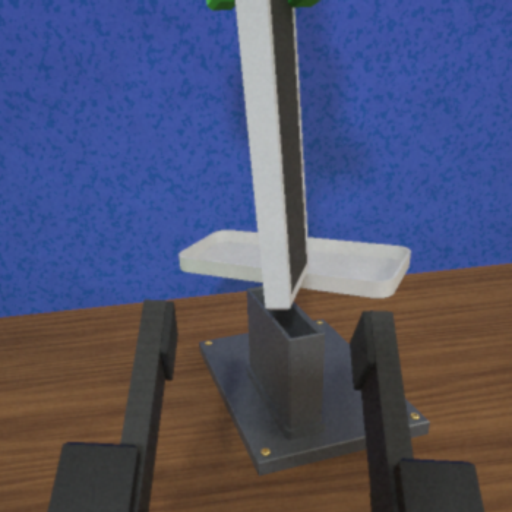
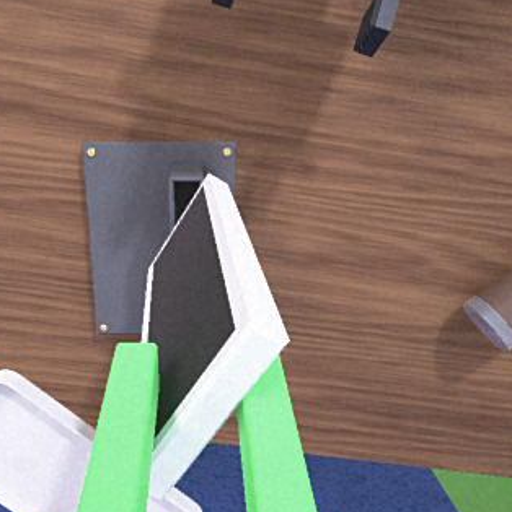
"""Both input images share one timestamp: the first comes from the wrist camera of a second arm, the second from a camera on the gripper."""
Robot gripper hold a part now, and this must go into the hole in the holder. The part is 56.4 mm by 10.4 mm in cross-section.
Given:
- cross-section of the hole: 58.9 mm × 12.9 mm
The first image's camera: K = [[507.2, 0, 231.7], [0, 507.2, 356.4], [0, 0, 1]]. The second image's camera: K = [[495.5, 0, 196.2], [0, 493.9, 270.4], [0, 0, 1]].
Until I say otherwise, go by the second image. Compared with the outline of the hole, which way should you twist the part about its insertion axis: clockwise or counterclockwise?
Twist it counterclockwise.

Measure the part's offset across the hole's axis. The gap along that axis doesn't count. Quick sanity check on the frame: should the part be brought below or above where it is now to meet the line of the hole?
Below

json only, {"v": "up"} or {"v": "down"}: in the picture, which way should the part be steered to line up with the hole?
{"v": "down"}

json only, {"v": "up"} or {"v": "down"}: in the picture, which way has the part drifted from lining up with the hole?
{"v": "up"}

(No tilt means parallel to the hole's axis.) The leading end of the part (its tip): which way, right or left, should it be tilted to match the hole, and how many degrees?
Right, 2°

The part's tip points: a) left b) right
a

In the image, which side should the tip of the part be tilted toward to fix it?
Right

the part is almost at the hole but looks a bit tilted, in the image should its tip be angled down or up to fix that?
its tip should be angled down.

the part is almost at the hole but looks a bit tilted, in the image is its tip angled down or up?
its tip is angled up.

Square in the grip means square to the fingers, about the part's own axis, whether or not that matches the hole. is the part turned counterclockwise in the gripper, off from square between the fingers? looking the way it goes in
no

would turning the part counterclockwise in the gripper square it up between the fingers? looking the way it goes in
yes

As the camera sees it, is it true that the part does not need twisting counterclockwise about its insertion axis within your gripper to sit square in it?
No
